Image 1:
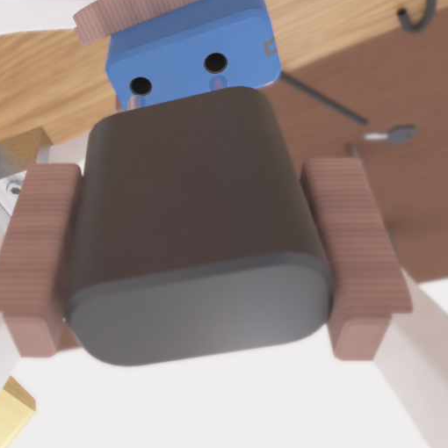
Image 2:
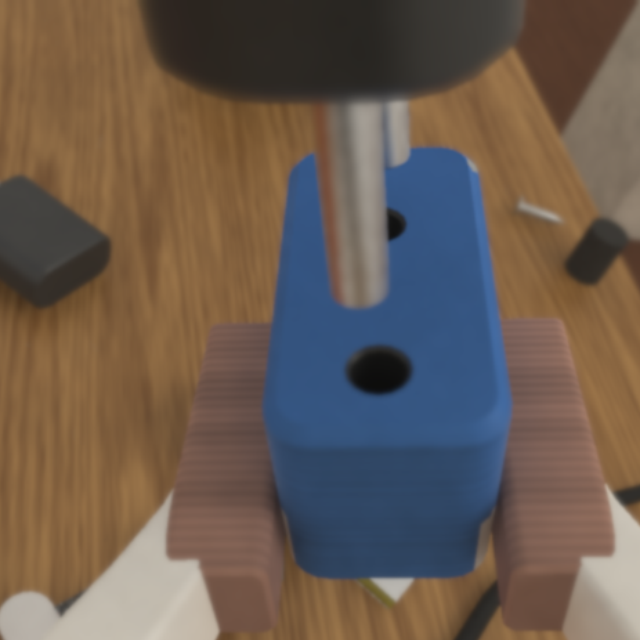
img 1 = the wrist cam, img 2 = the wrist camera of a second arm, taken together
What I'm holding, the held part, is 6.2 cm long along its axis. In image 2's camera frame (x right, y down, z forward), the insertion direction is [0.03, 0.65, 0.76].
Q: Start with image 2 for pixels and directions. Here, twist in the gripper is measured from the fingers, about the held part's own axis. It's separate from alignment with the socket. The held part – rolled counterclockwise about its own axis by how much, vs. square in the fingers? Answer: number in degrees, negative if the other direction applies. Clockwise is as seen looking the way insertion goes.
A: +11
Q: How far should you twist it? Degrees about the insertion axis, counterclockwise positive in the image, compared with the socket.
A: +6
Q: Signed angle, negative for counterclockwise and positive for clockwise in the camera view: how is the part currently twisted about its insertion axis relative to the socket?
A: 6°
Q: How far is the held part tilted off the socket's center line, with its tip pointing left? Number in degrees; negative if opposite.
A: -2
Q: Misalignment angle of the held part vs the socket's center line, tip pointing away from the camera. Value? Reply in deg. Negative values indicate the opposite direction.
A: -3
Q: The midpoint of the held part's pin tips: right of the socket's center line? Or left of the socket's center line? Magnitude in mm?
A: Left, 0.2 mm
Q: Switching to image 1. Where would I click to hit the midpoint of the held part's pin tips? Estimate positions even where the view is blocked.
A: [177, 92]
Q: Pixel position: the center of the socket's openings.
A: [177, 75]
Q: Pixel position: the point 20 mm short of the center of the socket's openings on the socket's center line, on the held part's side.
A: [177, 125]
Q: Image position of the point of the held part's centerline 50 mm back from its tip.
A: [192, 255]
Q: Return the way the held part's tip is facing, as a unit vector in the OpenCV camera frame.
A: [-0.01, -0.66, 0.75]
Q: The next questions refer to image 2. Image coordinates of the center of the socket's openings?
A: [378, 290]
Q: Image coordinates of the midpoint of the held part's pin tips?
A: [374, 220]
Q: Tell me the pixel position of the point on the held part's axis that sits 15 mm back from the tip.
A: [362, 36]
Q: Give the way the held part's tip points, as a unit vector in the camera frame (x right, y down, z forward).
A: [0.06, 0.69, 0.72]
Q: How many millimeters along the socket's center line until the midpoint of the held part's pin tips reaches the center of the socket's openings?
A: 7.8 mm
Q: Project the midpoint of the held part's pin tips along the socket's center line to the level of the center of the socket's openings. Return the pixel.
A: [375, 290]
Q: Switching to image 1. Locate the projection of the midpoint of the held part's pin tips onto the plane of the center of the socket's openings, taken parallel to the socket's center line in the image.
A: [177, 74]
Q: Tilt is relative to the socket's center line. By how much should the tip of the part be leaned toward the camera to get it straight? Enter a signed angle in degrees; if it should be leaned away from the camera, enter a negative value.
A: 3°
